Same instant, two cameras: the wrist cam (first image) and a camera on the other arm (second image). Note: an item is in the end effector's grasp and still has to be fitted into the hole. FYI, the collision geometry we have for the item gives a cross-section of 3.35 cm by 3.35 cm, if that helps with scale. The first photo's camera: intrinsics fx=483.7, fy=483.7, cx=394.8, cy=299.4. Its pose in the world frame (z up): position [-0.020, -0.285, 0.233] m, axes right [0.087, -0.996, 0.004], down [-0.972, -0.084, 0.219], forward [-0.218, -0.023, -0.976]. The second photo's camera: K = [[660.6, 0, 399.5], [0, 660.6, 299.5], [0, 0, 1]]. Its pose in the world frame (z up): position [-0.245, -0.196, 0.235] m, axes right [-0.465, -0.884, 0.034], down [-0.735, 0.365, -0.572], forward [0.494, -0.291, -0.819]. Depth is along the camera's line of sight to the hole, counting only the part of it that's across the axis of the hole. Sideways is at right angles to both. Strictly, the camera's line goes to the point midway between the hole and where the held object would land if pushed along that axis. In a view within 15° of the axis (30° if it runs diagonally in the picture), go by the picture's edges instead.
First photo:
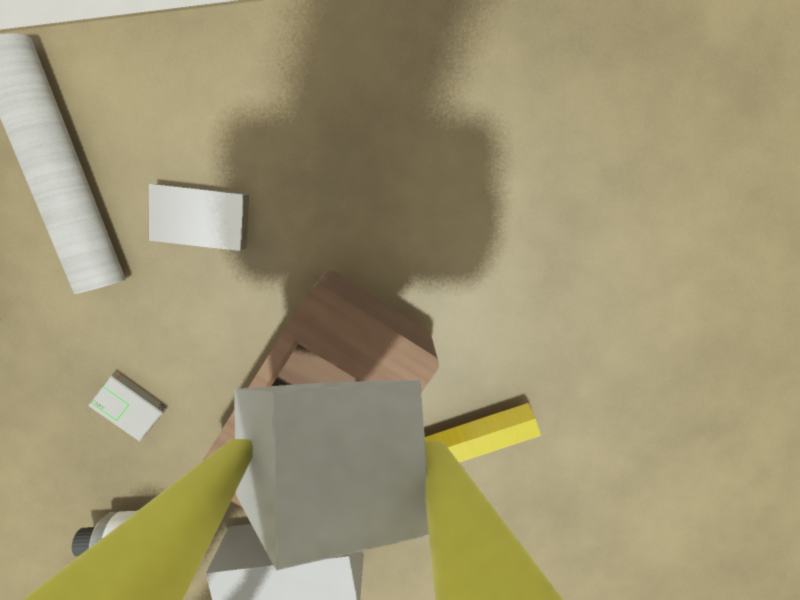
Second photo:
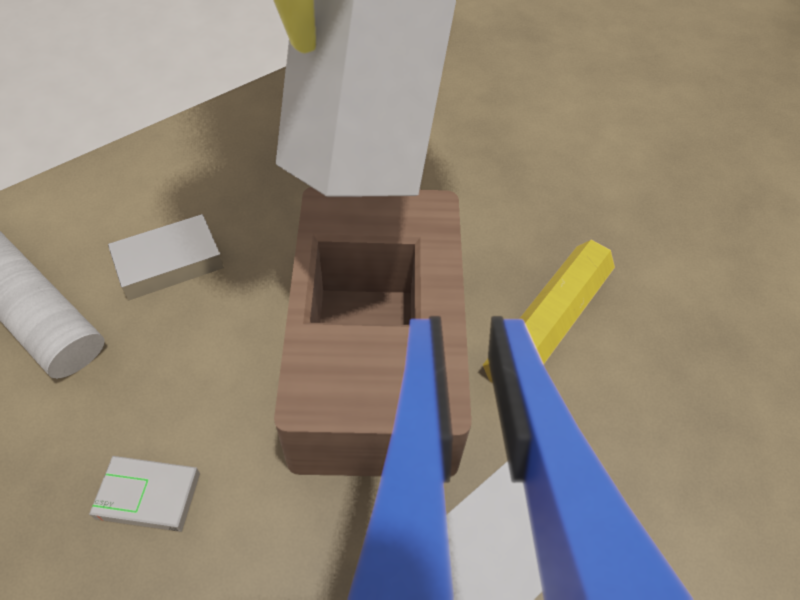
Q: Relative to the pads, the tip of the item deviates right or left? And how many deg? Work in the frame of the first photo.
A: 23° left
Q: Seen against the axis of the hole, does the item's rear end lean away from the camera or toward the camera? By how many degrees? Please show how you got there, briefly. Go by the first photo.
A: Tip at (286, 435)
50 mm back along its center line: (328, 454)
If it were straight, that would be at (241, 538)
The difference has a component of 87.9 px toward the camera
At about 3.67 px/mm, that's 87.9 / 3.67 = 24.0 mm
Its rear end leans asin(24.0 / 50) = 29° that way, so its tip points away from the camera
Answer: 29° toward
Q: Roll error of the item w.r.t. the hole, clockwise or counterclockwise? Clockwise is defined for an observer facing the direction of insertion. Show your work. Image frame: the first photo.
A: Across its tip, its midline runs from (285, 385) to (288, 486)
Matched to the hole, that would run from (311, 390) to (260, 482)
So it's rolled about 32° counterclockwise
Answer: counterclockwise
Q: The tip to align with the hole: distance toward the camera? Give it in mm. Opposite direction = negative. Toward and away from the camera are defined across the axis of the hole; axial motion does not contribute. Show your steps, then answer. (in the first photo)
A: The first photo: tip at (286, 435), hole at (312, 402)
The second photo: tip at (346, 180), hole at (364, 278)
Let g be the gap along the axis, d the offset away from the first photo's camera, and s the offset to the right in the first photo
s ≈ -4.5 mm
In the first photo it looks 12.9 mm out along the axis: 0.44 g + 0.9 d + 0.02 s = 12.9
In the second photo it looks 31.5 mm out along the axis: 0.6 g - 0.79 d + 0.1 s = 31.5
Solving: g = 44.0 mm, d = -7.1 mm
Answer: -7.1
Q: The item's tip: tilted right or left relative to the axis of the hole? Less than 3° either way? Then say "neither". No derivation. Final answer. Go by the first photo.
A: left
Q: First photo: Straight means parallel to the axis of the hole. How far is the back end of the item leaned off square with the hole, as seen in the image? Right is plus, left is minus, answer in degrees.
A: 14°
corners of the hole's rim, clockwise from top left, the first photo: (297, 345), (372, 391), (327, 457), (253, 414)
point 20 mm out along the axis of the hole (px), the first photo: (304, 424)
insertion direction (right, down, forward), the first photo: [0.00, -0.22, 0.98]
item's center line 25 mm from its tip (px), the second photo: (358, 100)
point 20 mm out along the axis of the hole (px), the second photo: (364, 243)
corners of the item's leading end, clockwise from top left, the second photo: (275, 164), (362, 166), (418, 196), (326, 196)
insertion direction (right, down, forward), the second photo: [-0.03, 0.57, 0.82]
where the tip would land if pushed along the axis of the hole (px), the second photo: (350, 264)
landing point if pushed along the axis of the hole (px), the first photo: (308, 384)
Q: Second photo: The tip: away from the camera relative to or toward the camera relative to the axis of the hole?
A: away
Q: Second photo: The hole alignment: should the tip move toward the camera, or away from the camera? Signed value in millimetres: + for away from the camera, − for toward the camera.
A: -6.6
